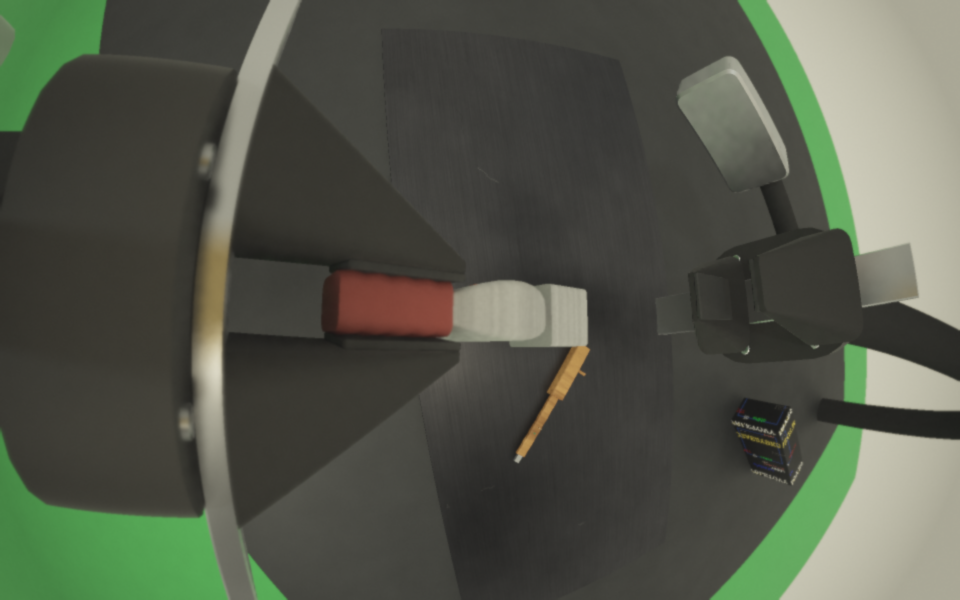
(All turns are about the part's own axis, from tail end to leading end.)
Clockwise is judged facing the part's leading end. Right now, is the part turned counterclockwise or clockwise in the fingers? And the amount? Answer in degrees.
6 degrees clockwise

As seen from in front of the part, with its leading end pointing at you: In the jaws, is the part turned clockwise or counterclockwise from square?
Clockwise

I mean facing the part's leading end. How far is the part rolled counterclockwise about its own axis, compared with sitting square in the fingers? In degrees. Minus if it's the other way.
-6
